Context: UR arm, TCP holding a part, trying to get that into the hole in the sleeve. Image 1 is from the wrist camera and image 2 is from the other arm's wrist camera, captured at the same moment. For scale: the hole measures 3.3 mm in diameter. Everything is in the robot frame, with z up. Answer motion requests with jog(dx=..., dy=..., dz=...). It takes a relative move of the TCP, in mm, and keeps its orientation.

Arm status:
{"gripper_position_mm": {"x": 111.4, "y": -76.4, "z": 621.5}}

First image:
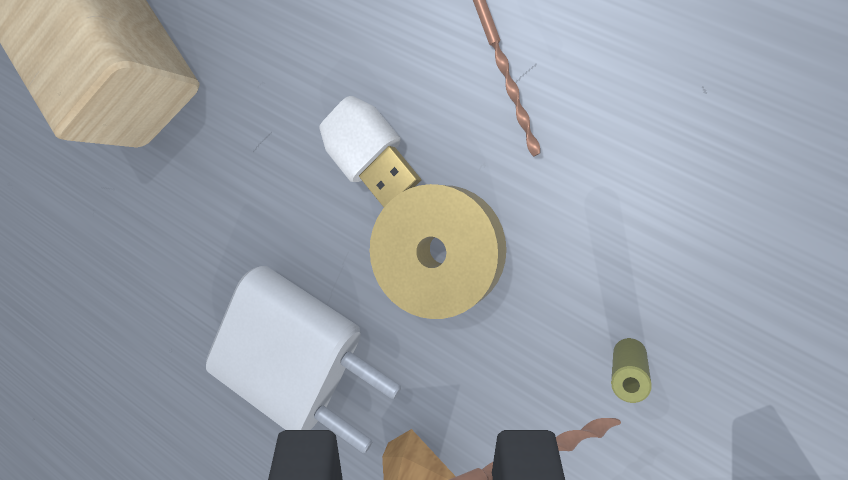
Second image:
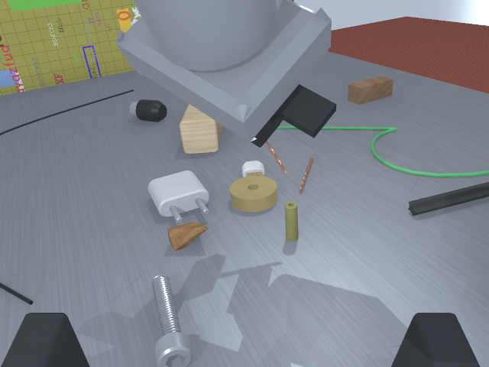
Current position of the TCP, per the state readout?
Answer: {"x": 111.4, "y": -76.4, "z": 621.5}
